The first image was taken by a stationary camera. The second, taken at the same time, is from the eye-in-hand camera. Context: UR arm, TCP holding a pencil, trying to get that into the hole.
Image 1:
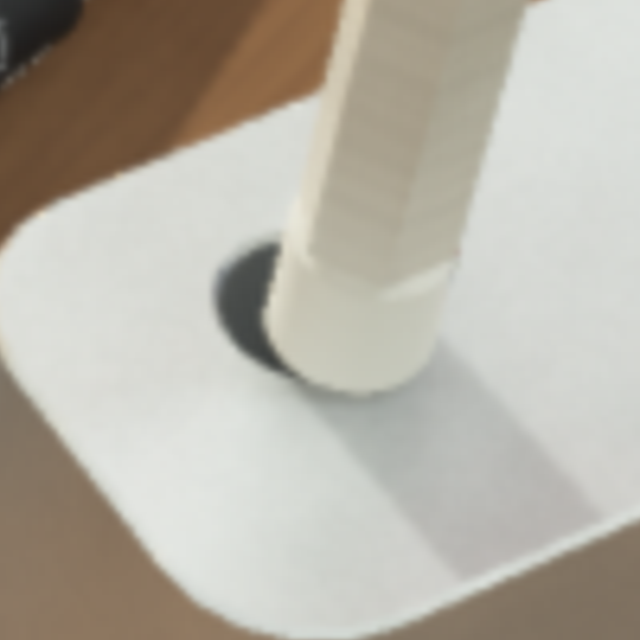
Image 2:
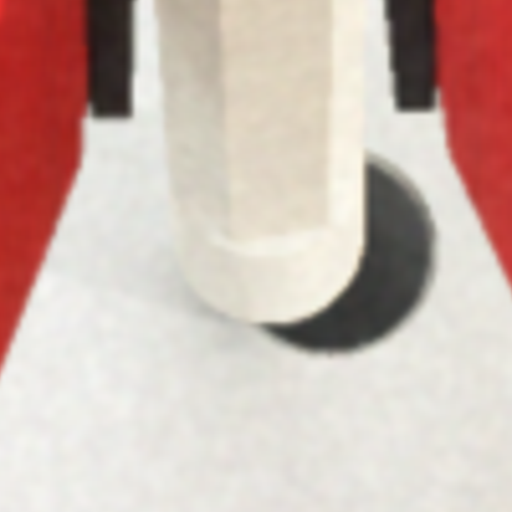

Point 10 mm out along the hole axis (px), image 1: (337, 200)
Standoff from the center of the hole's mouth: 0.3 mm
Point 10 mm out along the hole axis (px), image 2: (328, 178)
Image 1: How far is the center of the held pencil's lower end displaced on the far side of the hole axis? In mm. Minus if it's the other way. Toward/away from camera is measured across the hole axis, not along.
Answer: -1.8
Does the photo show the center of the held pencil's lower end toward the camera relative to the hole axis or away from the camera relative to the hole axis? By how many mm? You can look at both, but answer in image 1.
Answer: 1.8 mm toward
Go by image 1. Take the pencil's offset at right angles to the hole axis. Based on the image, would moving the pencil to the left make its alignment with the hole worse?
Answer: No
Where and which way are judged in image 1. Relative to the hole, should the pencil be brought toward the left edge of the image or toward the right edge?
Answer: It should be brought toward the left edge.
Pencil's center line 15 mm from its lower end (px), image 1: (388, 181)
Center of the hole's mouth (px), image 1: (309, 304)
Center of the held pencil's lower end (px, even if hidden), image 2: (268, 237)
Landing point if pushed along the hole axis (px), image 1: (347, 337)
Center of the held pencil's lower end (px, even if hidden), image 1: (348, 334)
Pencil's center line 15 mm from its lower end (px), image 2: (264, 123)
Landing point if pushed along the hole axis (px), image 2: (268, 239)
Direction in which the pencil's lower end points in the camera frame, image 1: [0.01, 0.57, 0.82]
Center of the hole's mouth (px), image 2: (328, 247)
